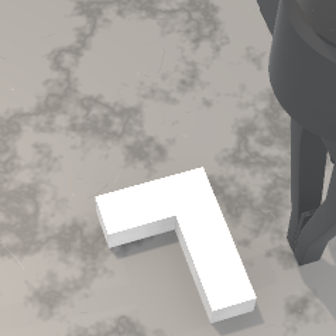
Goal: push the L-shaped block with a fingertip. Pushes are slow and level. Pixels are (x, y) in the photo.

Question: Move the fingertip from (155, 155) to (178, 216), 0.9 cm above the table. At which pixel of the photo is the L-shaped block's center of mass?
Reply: (183, 233)

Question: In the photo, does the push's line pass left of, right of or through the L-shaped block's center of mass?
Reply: Through it

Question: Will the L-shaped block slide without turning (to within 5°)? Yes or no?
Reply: Yes
